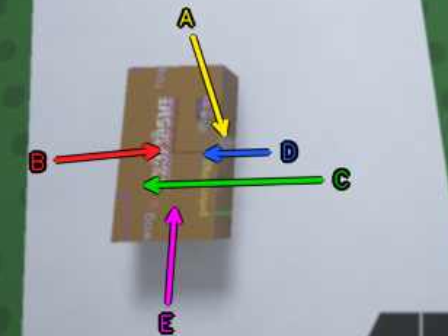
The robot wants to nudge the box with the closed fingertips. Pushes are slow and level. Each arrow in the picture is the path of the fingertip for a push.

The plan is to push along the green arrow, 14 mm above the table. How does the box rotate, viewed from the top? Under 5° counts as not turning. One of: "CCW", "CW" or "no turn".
CW

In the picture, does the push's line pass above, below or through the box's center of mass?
Below it

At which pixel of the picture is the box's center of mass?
(179, 153)

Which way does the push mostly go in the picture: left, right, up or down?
left

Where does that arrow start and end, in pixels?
From (321, 180) to (146, 185)
